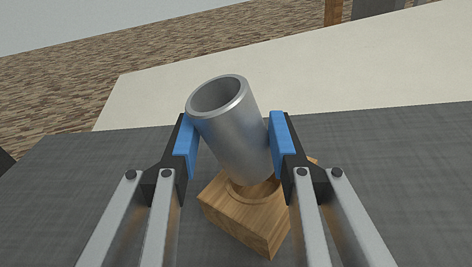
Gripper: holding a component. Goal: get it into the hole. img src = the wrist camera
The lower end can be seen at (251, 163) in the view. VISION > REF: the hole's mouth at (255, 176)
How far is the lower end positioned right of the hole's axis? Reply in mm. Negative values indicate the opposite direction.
-1
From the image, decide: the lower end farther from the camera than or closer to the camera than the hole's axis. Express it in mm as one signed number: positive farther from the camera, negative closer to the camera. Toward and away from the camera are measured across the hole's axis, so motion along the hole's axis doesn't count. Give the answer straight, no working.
+1
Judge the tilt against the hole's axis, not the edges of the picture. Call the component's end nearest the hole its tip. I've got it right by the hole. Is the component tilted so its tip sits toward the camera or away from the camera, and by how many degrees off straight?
Tip away from the camera, 2°
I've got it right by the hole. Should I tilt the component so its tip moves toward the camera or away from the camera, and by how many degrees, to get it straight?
Tip toward the camera, 2°
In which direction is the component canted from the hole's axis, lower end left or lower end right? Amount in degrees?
right, 12°
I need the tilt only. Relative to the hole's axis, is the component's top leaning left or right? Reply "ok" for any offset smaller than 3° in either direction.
left
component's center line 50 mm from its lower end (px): (223, 110)
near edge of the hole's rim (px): (259, 197)
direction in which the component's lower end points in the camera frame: [0.36, 0.68, 0.64]
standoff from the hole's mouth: 12 mm
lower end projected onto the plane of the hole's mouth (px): (254, 174)
